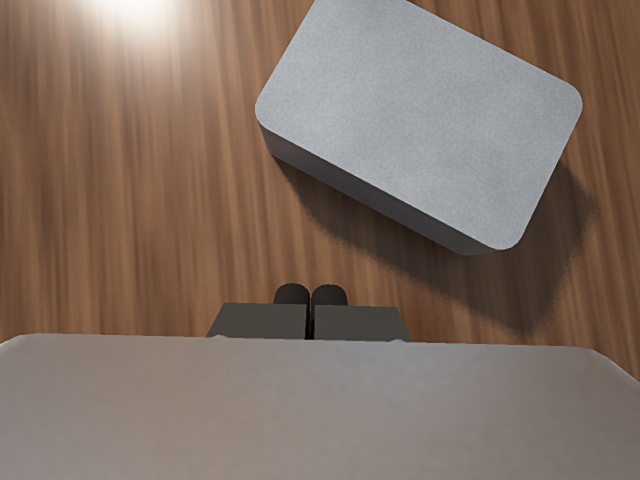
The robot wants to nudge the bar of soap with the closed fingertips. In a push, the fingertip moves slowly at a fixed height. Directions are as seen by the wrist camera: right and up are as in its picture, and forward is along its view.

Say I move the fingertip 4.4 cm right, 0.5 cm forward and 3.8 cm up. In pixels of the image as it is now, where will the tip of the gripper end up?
(444, 181)

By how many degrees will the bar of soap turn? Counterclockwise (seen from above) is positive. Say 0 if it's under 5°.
27

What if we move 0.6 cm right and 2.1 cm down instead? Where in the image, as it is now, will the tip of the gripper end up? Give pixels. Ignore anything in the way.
(329, 362)
